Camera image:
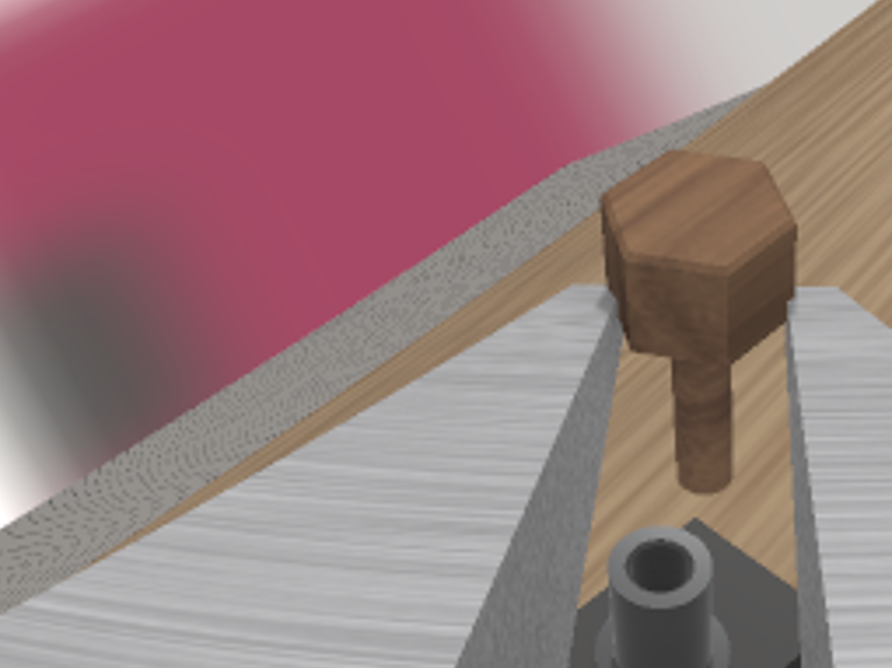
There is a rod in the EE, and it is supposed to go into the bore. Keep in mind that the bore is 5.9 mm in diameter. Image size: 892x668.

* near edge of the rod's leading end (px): (705, 495)
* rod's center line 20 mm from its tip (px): (700, 323)
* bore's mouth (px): (659, 566)
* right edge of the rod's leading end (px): (732, 473)
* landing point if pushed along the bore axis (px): (704, 580)
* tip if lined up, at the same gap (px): (656, 458)
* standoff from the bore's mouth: 17.6 mm

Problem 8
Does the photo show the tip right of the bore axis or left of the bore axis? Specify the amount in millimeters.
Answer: 4.3 mm right

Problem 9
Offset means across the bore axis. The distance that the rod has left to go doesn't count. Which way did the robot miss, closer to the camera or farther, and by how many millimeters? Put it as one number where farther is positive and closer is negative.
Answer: -1.8 mm

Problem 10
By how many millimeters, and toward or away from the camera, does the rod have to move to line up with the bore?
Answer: 1.8 mm away from the camera.
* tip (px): (704, 473)
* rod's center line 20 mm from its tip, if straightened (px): (706, 324)
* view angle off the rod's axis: 38.5°
